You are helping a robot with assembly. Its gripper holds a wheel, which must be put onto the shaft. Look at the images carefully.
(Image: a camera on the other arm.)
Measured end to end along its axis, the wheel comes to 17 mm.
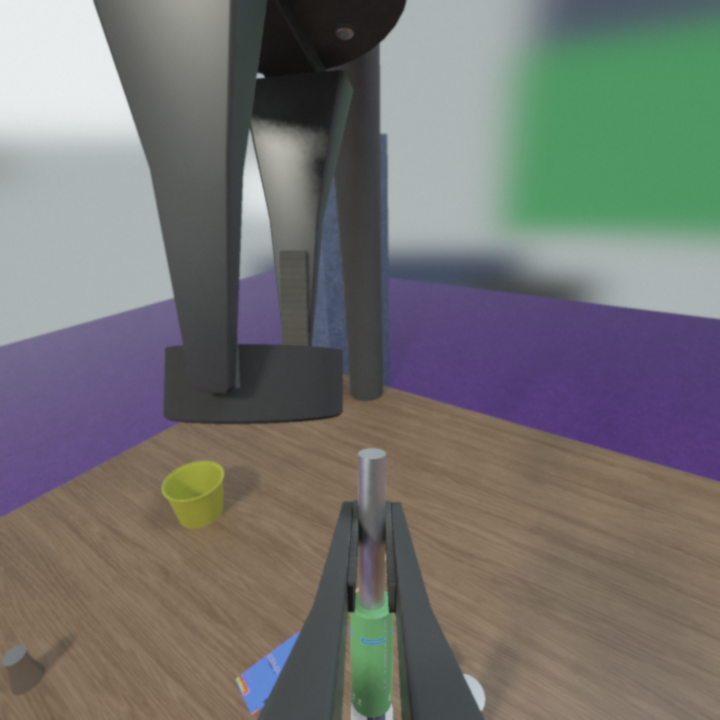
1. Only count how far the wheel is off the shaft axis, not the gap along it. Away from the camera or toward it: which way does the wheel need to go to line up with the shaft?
away
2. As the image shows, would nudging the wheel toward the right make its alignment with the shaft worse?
No
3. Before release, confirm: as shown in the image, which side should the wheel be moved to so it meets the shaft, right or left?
Right
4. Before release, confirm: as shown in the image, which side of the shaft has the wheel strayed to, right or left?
Left
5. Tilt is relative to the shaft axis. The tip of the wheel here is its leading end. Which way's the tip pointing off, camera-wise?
Toward the camera.
